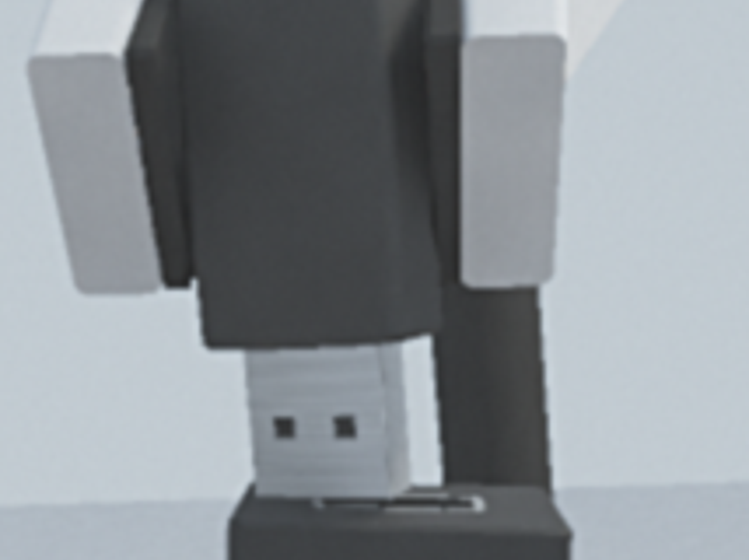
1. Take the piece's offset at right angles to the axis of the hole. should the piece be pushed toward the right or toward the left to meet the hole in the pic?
toward the right
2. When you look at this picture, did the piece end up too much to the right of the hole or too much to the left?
left
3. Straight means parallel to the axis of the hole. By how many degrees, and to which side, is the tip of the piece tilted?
6° to the right
